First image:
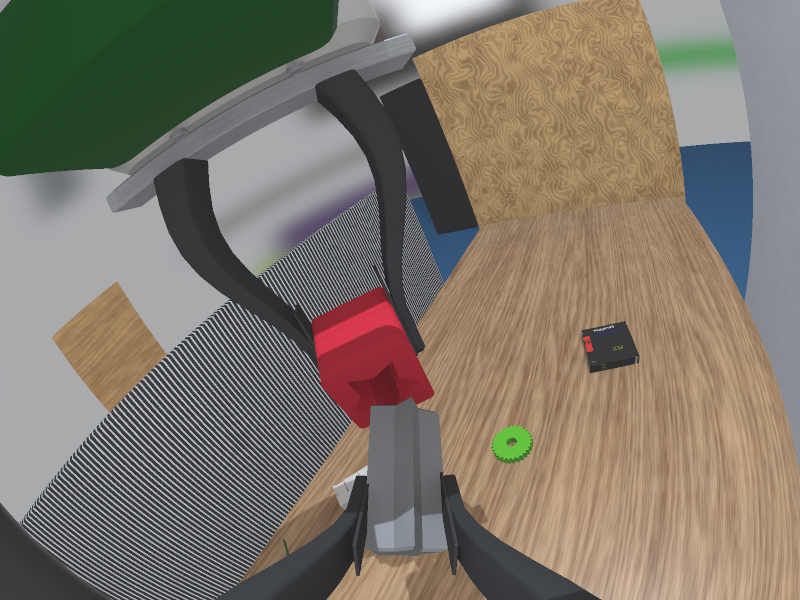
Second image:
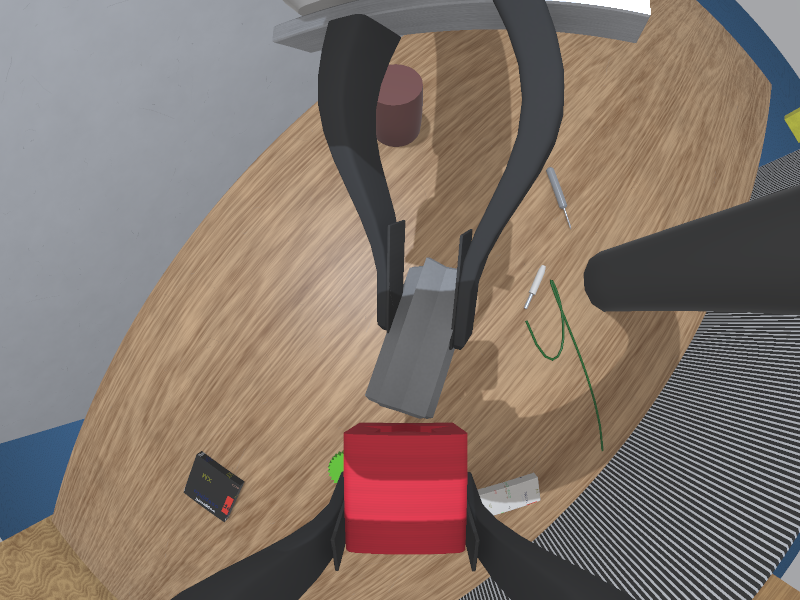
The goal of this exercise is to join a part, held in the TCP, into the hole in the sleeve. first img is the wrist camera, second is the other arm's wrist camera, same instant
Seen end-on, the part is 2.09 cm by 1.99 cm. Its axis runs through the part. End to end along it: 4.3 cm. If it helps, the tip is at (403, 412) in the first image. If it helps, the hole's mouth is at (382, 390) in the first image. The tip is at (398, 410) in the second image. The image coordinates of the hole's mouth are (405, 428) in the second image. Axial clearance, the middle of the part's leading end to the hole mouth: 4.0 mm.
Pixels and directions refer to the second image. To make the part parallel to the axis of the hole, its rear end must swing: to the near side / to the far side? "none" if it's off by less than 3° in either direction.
none
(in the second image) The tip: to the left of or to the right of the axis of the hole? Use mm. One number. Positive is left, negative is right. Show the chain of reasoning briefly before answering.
Tip at (398, 410), hole at (405, 428)
Gap along the axis ≈ 4.0 mm
Pushed straight in, it lands at (398, 424)
Its miss has a component of 7.3 px left
Scale that way ≈ 3.76 px/mm
Offset = 7.3 / 3.76 = 1.9 mm
Final answer: +1.9
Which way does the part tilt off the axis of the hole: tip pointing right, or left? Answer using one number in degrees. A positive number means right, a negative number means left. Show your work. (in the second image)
Tip at (398, 410)
30 mm back along its center line: (431, 311)
If it were straight, that would be at (399, 306)
The difference has a component of 32.2 px right
At about 3.41 px/mm, that's 32.2 / 3.41 = 9.4 mm
Its rear end leans asin(9.4 / 30) = 18° that way, so its tip points left
Final answer: -18
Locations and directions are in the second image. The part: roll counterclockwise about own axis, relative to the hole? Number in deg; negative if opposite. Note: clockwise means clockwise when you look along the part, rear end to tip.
+4
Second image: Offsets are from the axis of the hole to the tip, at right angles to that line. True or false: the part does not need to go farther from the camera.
True
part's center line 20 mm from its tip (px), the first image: (403, 473)
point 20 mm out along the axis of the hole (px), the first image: (402, 446)
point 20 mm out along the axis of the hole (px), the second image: (405, 350)
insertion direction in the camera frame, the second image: [0.00, 0.97, -0.26]
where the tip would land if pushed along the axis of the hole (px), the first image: (399, 403)
